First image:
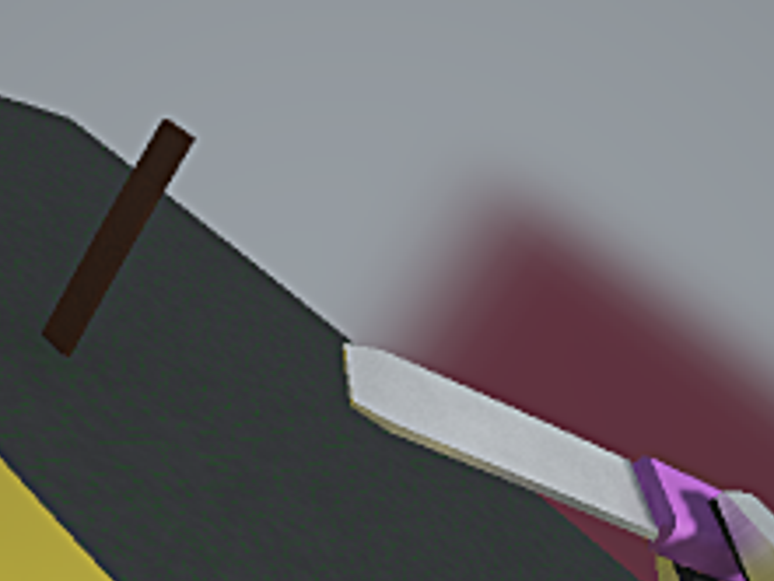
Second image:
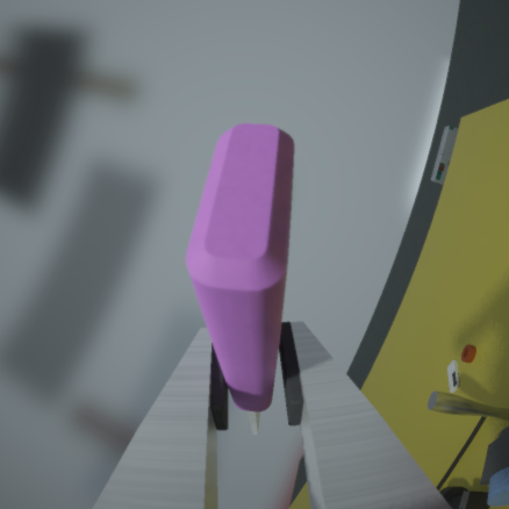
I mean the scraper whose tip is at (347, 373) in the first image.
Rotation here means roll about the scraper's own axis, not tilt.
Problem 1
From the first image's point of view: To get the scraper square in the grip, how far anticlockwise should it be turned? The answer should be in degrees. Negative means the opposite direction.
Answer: -10.3

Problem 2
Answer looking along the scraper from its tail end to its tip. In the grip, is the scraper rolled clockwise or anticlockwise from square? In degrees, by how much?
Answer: Clockwise, 10.3 degrees

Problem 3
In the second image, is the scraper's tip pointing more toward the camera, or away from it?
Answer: Away

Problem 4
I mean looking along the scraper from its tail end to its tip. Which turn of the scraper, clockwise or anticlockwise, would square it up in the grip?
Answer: Anticlockwise
